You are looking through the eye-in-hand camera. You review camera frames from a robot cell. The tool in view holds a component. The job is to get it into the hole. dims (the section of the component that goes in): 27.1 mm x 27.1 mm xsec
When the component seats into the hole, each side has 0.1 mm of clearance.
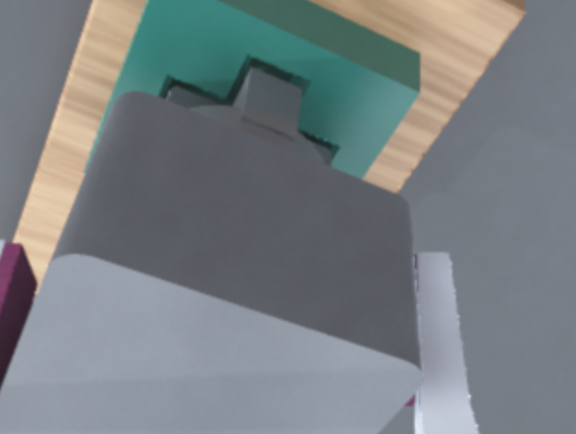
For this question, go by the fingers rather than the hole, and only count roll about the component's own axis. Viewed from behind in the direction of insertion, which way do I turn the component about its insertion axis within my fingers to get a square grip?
Anticlockwise

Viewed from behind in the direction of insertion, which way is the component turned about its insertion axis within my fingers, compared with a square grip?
Clockwise

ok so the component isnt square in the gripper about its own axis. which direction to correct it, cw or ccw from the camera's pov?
ccw
